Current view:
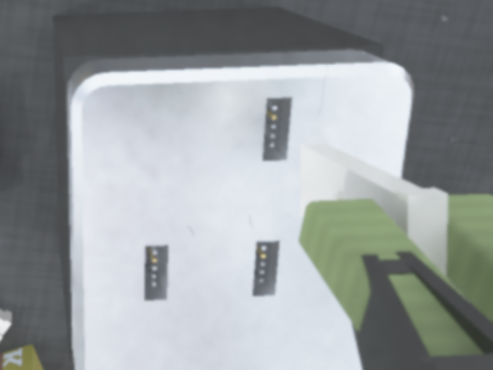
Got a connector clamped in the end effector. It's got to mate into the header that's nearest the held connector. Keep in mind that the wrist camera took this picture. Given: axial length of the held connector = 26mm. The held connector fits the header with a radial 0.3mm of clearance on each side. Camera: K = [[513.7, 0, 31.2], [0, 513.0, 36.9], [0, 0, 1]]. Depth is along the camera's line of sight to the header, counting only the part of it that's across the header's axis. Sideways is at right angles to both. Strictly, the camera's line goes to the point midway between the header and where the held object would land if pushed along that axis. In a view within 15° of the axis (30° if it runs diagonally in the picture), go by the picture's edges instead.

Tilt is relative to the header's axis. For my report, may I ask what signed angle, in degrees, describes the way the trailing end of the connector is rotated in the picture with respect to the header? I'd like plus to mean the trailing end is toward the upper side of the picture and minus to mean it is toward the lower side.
+7°

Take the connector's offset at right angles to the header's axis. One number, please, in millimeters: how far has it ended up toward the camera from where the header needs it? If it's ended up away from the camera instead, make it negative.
-3.6 mm

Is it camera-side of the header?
No.

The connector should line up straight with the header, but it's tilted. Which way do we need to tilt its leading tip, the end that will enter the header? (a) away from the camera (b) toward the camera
b

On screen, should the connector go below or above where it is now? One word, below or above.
above
